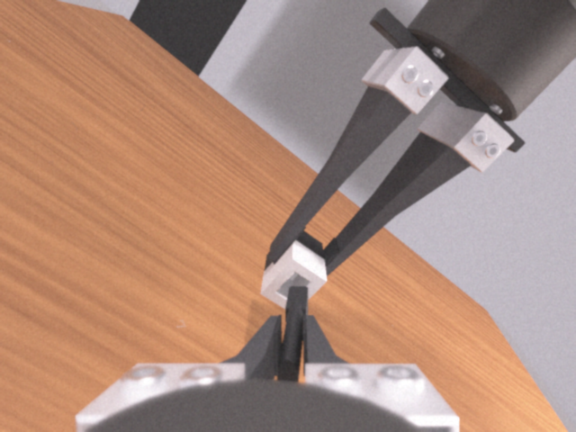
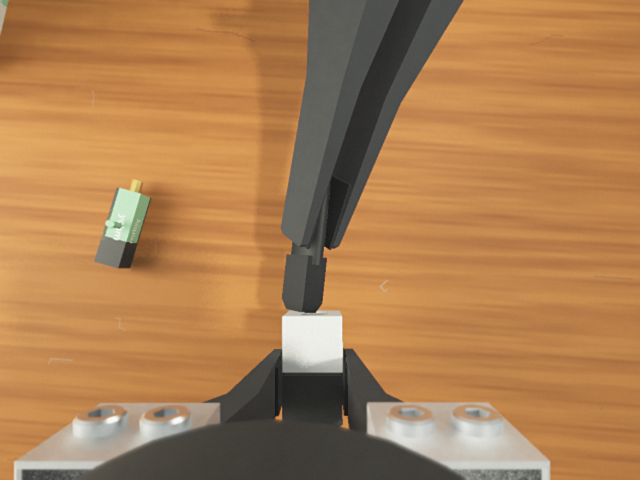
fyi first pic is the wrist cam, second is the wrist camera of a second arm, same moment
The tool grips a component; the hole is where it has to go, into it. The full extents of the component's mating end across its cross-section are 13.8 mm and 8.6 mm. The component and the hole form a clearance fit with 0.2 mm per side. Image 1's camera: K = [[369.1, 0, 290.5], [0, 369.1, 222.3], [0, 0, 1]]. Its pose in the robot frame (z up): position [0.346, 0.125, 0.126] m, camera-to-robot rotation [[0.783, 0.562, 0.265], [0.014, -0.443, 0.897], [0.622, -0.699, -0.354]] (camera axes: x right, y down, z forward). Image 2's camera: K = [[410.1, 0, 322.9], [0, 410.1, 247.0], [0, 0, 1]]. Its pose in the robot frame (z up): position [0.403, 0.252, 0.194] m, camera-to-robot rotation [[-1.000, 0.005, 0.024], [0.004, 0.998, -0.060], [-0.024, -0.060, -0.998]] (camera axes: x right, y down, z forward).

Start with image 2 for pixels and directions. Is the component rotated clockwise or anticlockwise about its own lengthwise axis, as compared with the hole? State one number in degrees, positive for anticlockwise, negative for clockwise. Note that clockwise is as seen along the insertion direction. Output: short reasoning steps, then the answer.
Across its leading end, its midline runs from (293, 310) to (307, 311)
Matched to the hole, that would run from (292, 310) to (309, 311)
So it's rolled about 39° anticlockwise
=> 39
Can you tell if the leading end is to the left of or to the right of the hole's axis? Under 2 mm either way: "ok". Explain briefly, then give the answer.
Leading end at (300, 310), hole at (313, 313)
Gap along the axis ≈ 0.8 mm
Pushed straight in, it lands at (300, 313)
Its miss has a component of 12.8 px to the left
Scale that way ≈ 2.75 px/mm
Offset = 12.8 / 2.75 = 4.7 mm
=> left
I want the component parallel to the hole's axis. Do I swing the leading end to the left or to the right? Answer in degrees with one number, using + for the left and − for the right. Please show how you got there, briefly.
Leading end at (300, 310)
20 mm back along its center line: (306, 256)
If it were straight, that would be at (300, 256)
The difference has a component of 5.8 px to the right
At about 2.71 px/mm, that's 5.8 / 2.71 = 2.1 mm
Its tail end leans asin(2.1 / 20) = 6° that way, so its leading end points to the left
=> -6
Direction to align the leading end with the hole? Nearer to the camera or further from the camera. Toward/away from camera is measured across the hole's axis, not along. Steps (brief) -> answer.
Image 2: leading end at (300, 310), hole at (313, 313)
Image 1: leading end at (299, 295), hole at (293, 287)
Let g be the gap along the axis, d the offset away from image 2's camera, and s the offset to the right in image 2
s ≈ -4.7 mm
In image 2 it looks 0.9 mm out along the axis: 1.0 g + 0.09 d = 0.9
In image 1 it looks 3.5 mm out along the axis: 0.6 g + 0.67 d - 0.44 s = 3.5
Solving: g = 0.8 mm, d = 1.4 mm
=> nearer
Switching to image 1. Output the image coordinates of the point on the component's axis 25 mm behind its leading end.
(294, 329)
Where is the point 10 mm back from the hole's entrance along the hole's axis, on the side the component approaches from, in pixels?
(292, 301)
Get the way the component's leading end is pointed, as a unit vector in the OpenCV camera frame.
[0.10, -0.38, 0.92]
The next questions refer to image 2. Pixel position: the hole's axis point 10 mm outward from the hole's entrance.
(313, 285)
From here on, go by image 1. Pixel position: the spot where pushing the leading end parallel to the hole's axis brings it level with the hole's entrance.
(299, 294)
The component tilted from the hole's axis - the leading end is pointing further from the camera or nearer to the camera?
further
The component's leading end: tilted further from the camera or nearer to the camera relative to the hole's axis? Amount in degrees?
4 deg further
